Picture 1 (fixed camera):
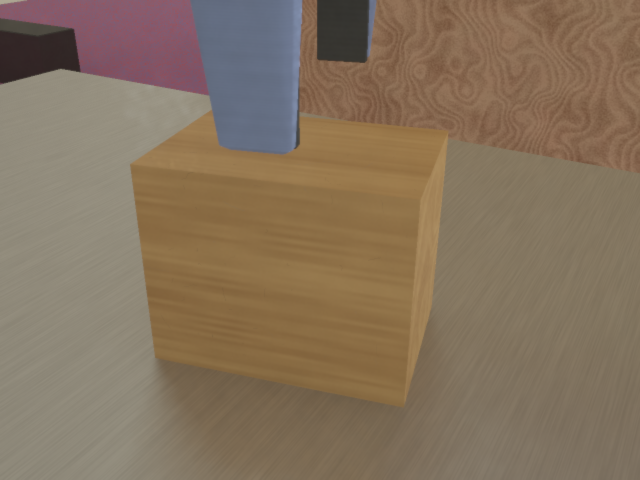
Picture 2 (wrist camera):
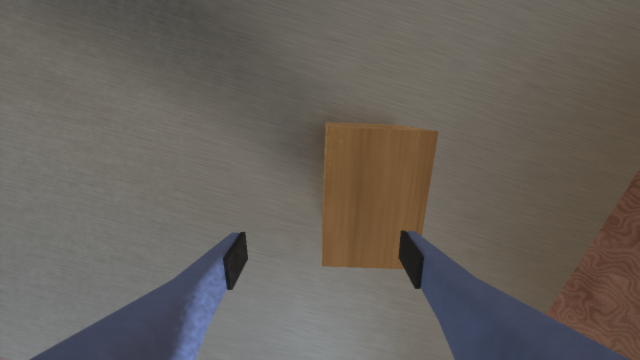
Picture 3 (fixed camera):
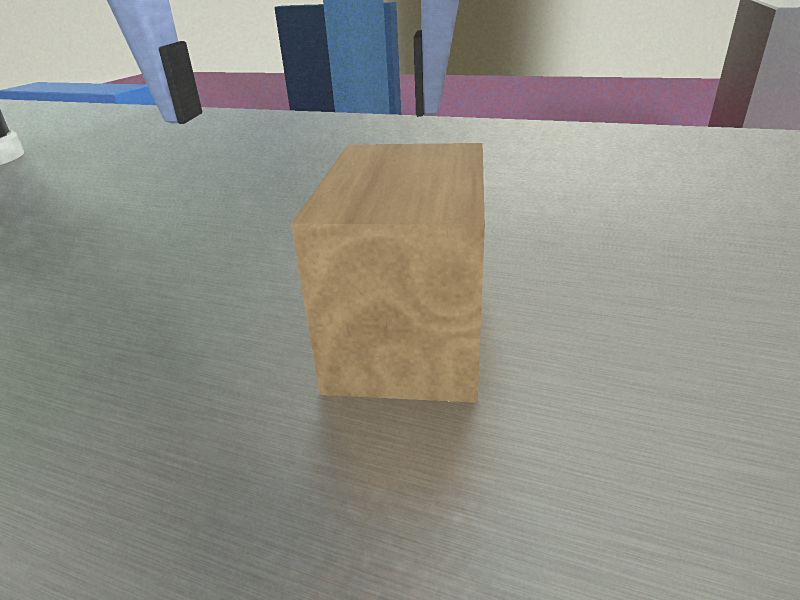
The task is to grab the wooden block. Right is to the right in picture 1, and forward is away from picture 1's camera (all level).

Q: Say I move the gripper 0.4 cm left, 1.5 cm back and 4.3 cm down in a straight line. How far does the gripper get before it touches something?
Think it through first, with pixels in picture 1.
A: Path of the gripper's tip: [310, 94] to [293, 274]
Height above the table: 9.4 cm to 5.1 cm
After 2.8 cm, a finger hits the wooden block at [309, 152].
Answer: About 2.8 cm
